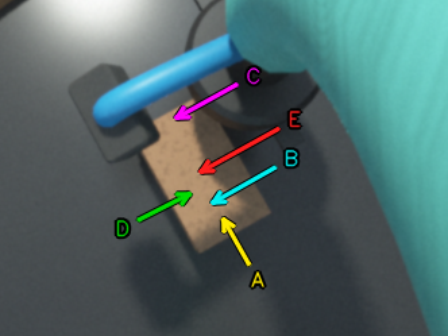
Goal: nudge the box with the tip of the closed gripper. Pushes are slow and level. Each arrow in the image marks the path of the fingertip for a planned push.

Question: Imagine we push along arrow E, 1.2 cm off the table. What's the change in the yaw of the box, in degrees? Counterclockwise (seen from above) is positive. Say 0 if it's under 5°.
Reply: 0
